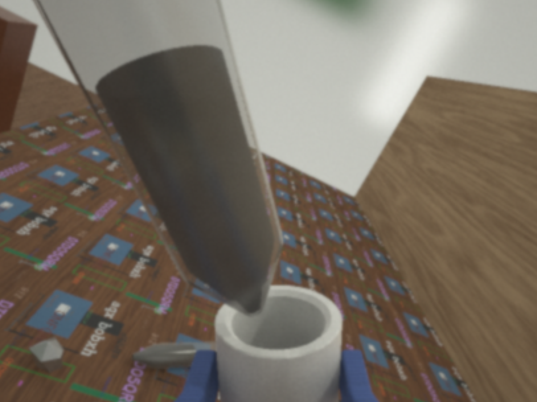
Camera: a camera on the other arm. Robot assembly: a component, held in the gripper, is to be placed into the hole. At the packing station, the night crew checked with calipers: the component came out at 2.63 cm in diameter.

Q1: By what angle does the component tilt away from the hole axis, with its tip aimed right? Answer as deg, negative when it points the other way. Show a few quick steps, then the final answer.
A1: Tip at (253, 306)
50 mm back along its center line: (194, 156)
If it were straight, that would be at (247, 125)
The difference has a component of 45.6 px left
At about 4.55 px/mm, that's 45.6 / 4.55 = 10.0 mm
Its back end leans asin(10.0 / 50) = 12° that way, so its tip points right
=> 12

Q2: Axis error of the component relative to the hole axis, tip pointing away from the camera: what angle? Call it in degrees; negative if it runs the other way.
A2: 21

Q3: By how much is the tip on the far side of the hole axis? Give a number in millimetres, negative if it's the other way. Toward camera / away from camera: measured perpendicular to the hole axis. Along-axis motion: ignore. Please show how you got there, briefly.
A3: Tip at (253, 306), hole at (278, 315)
Gap along the axis ≈ 6.8 mm
Pushed straight in, it lands at (253, 327)
Its miss has a component of 10.8 px toward the camera
Scale that way ≈ 1.97 px/mm
Offset = 10.8 / 1.97 = 5.5 mm
=> -5.5
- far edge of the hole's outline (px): (276, 291)
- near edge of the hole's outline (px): (280, 345)
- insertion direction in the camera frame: [0.00, 0.95, 0.30]
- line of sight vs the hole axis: 57°
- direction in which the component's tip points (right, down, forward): [0.17, 0.76, 0.62]
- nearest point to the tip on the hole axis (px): (278, 295)
